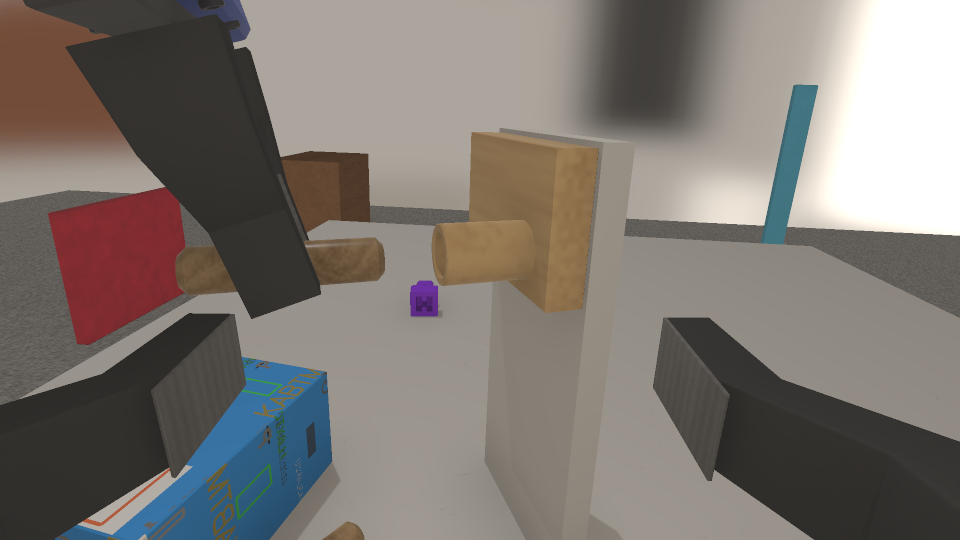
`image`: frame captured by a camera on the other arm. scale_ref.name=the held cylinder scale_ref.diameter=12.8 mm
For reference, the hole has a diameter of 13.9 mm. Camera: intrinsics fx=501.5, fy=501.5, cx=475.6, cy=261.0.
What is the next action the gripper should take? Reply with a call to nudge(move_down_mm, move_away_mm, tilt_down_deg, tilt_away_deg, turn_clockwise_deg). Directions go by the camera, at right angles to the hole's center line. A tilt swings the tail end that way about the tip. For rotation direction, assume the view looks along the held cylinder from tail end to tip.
nudge(0.0, 0.0, 0, 0, 0)
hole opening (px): (439, 254)
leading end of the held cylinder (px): (382, 258)
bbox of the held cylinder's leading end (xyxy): [380, 243, 385, 273]
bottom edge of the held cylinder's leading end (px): (383, 273)
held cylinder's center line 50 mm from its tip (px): (190, 271)
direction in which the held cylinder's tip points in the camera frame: [0.94, -0.07, 0.32]
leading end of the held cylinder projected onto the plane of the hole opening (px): (439, 254)
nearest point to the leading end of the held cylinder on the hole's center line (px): (382, 258)
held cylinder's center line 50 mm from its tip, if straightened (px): (190, 271)
